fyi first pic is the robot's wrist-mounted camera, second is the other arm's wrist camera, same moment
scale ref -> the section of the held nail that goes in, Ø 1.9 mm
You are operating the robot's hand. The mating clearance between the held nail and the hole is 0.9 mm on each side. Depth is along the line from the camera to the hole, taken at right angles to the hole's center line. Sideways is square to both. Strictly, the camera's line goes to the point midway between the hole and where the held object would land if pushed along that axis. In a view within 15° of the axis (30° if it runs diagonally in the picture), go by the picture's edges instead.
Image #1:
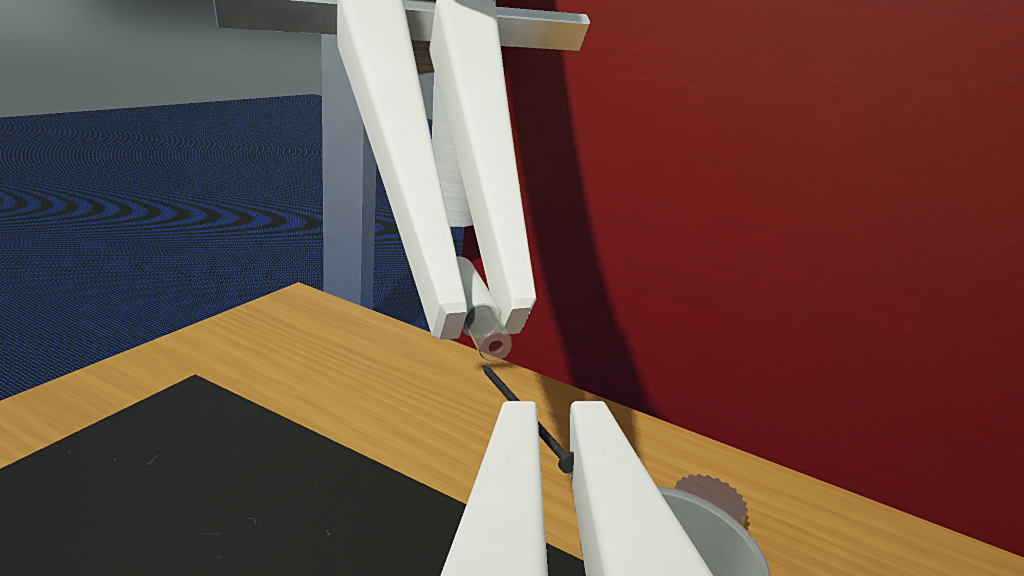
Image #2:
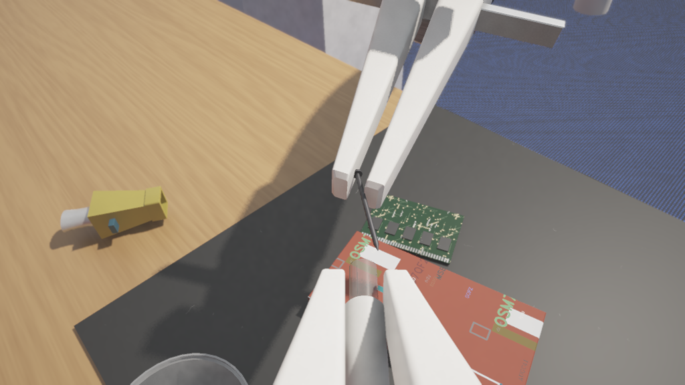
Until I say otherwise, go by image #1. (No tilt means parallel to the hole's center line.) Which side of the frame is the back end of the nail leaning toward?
Right
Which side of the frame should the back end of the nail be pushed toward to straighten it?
Left
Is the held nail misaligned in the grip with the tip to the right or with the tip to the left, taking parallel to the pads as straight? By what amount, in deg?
left, 28 deg
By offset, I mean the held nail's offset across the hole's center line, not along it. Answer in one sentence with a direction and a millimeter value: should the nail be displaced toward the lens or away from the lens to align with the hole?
It should be displaced 2.0 mm away from the lens.
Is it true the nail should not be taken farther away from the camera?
No
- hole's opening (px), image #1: (496, 347)
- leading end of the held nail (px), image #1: (482, 365)
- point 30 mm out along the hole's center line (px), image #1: (538, 422)
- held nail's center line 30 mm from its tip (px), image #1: (548, 439)
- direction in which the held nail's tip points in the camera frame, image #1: [-0.46, -0.38, 0.80]
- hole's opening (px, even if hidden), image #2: (362, 266)
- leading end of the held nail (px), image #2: (378, 250)
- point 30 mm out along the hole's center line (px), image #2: (360, 199)
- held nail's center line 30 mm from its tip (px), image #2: (360, 187)
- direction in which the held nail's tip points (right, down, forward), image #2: [0.16, 0.71, -0.69]
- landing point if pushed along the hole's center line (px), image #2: (379, 267)
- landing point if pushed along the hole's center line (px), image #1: (475, 350)
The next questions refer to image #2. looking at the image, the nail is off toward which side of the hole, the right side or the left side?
the right side
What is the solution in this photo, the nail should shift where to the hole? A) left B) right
A
